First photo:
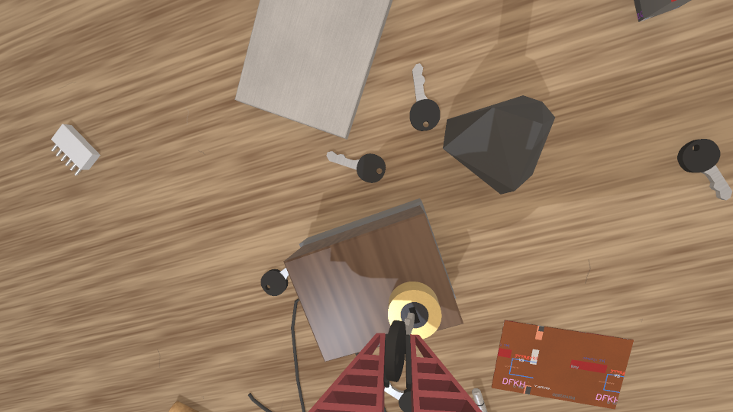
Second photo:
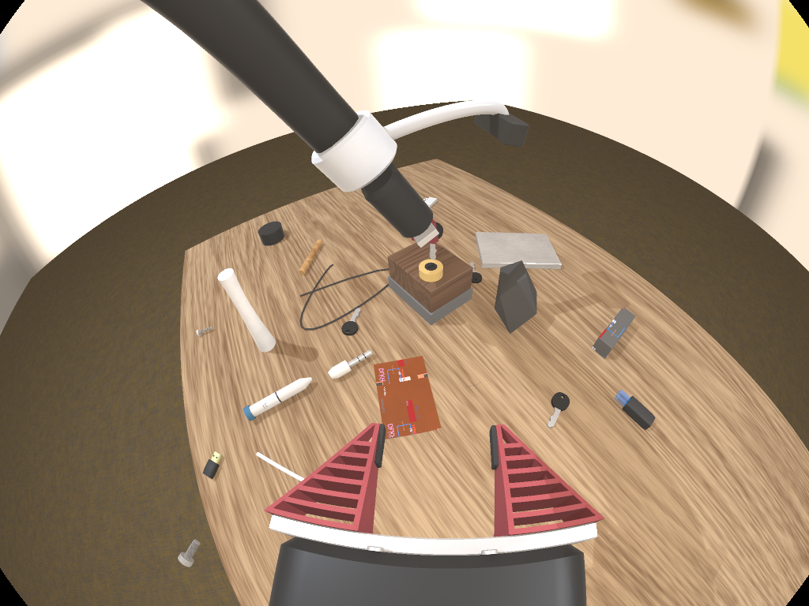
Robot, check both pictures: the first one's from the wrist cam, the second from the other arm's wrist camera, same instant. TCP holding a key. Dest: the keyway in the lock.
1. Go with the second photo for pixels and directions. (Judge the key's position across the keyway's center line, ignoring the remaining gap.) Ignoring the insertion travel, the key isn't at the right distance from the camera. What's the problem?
It's too far from the camera.
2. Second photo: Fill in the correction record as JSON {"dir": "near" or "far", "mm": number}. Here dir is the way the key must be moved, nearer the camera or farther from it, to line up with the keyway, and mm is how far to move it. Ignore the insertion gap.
{"dir": "near", "mm": 2.8}
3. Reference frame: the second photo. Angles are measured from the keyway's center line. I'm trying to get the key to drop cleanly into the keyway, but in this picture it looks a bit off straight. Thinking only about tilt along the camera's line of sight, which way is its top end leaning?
Away from the camera
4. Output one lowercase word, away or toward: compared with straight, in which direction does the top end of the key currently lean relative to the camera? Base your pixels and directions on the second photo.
away
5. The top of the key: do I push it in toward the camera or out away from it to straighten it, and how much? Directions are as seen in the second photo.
In toward the camera, 14 degrees
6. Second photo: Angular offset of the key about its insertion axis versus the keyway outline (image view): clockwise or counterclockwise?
clockwise
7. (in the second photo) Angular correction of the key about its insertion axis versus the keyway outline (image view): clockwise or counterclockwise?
counterclockwise
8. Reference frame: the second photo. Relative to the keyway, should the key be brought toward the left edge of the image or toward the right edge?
It should be brought toward the left edge.
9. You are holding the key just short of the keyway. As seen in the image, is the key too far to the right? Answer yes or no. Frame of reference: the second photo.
Yes
